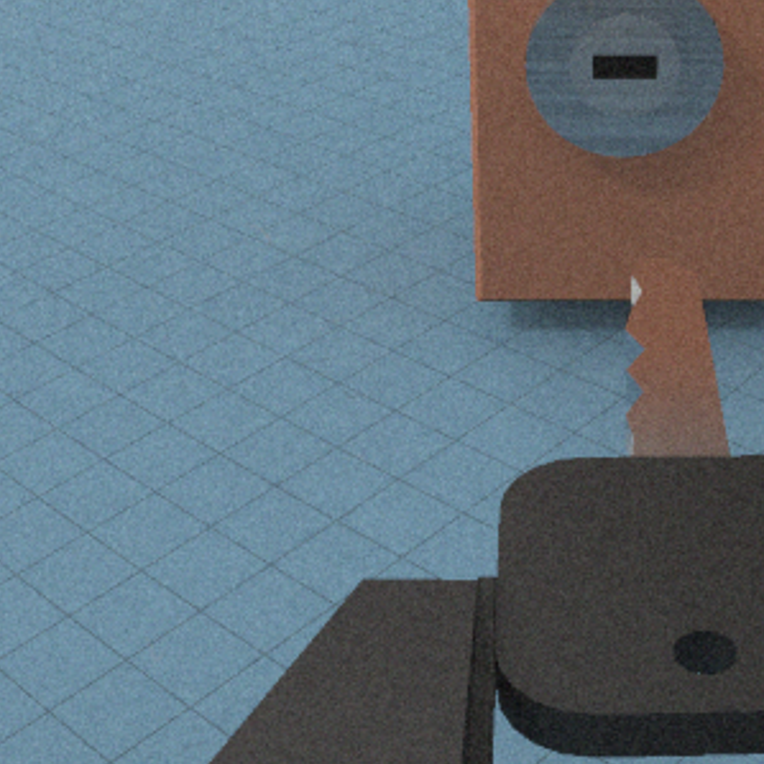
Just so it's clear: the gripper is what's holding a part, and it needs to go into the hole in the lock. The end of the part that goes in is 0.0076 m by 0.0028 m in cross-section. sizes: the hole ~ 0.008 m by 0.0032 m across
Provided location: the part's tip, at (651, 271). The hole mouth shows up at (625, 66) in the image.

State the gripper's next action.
It's lined up and straight, so push it straight in.

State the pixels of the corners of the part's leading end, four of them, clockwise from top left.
(639, 258), (664, 257), (663, 284), (638, 285)

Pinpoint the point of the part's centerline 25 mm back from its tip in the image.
(672, 428)

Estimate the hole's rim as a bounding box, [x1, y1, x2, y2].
[592, 54, 657, 78]

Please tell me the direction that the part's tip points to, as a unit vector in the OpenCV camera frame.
[-0.01, -0.50, 0.87]

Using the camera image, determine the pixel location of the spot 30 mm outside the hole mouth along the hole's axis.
(638, 167)

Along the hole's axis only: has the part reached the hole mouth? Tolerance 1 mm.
no

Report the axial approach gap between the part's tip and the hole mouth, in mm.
52.8

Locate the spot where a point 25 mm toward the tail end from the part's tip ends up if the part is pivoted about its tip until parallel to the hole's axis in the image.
(670, 428)

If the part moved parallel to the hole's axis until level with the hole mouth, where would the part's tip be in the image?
(624, 66)
